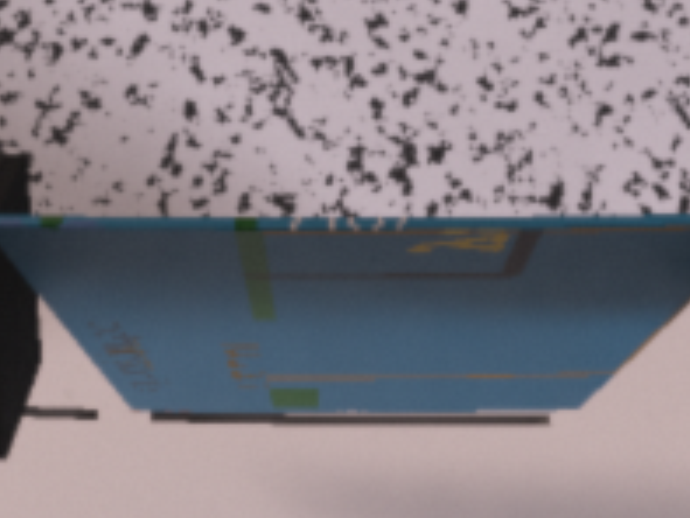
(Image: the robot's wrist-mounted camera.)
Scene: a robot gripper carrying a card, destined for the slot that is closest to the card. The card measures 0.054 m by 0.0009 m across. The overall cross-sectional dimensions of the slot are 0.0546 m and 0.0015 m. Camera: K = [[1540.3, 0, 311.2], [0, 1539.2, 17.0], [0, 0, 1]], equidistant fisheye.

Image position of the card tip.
(356, 409)

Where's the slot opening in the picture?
(353, 419)

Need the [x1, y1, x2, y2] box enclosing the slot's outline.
[157, 411, 544, 424]

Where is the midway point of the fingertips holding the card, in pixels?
(372, 261)

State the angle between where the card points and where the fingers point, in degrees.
38°

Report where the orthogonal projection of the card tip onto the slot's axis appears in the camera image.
(375, 394)

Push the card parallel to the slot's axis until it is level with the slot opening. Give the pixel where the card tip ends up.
(336, 433)

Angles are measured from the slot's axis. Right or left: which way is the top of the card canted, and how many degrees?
Left, 6 degrees

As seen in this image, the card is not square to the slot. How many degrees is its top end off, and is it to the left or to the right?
6 degrees, to the left

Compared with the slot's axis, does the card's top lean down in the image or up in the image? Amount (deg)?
0°

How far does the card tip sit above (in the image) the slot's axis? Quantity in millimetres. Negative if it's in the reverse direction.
-1.9

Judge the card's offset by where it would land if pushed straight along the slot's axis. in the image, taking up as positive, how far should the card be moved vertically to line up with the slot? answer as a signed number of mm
+1.9 mm

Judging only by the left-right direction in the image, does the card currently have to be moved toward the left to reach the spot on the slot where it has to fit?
No
